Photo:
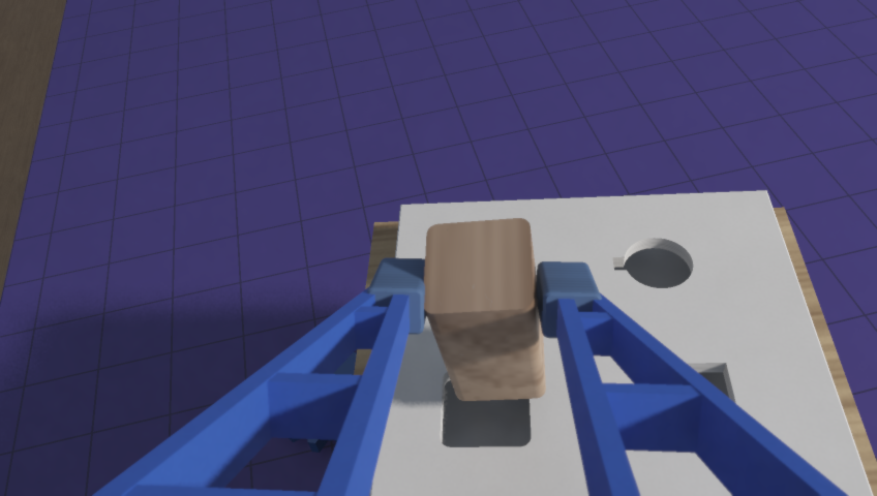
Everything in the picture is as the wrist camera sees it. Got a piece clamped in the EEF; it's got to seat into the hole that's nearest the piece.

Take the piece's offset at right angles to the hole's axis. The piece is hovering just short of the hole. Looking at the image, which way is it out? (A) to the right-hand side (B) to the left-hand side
A

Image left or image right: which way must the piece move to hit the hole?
Image left

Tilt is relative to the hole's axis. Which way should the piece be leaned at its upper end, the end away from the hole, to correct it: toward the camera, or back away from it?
Back away from it

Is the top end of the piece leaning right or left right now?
Left

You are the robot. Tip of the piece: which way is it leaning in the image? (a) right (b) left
a

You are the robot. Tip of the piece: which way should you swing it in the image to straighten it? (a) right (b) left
b

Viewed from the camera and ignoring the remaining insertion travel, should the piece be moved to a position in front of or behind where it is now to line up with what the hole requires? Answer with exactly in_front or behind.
in_front
